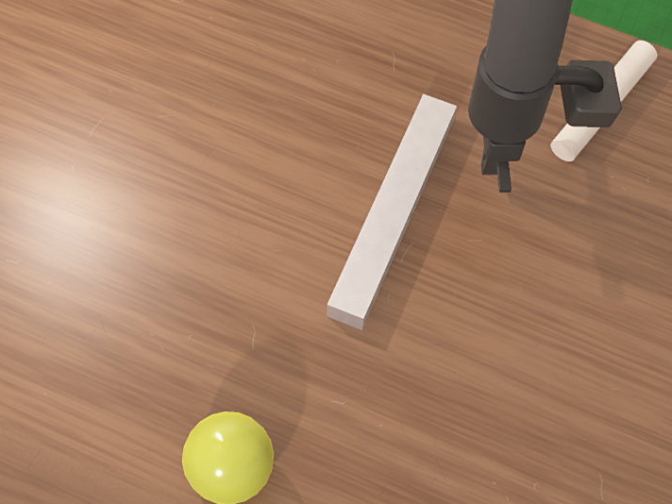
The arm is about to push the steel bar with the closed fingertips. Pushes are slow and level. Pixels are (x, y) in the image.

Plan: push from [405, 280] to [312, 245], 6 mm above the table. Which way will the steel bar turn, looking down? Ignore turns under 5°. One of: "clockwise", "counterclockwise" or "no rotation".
clockwise
